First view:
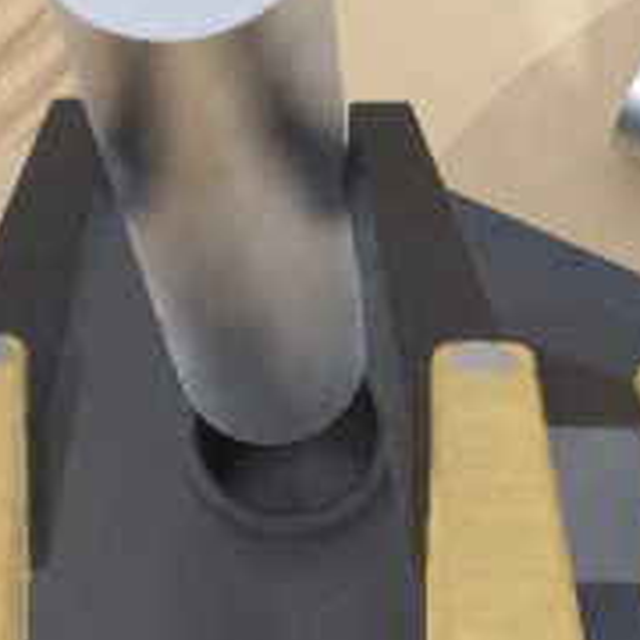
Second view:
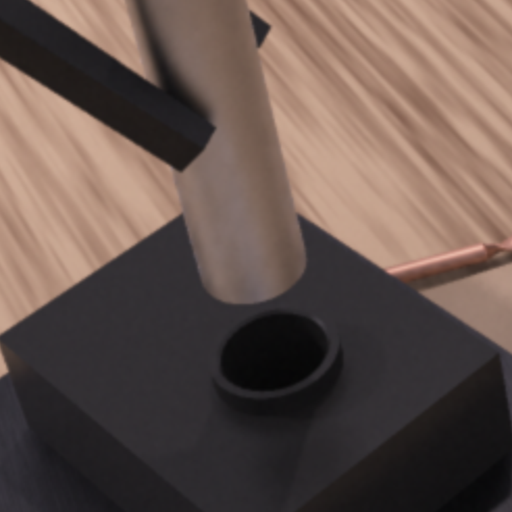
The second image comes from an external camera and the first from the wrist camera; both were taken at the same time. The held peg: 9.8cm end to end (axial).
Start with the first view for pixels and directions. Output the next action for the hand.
It's lined up and straight, so slide it straight in.
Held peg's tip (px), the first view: [270, 350]
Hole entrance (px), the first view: [285, 419]
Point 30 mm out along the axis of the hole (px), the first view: [269, 339]
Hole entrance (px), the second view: [273, 349]
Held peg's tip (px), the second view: [253, 266]
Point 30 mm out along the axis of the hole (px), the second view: [248, 252]
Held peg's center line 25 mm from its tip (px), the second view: [231, 180]
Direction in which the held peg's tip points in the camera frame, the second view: [0.13, 0.80, 0.58]
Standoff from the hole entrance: 25 mm
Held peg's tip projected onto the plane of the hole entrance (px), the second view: [275, 348]
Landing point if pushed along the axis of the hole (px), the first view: [283, 417]
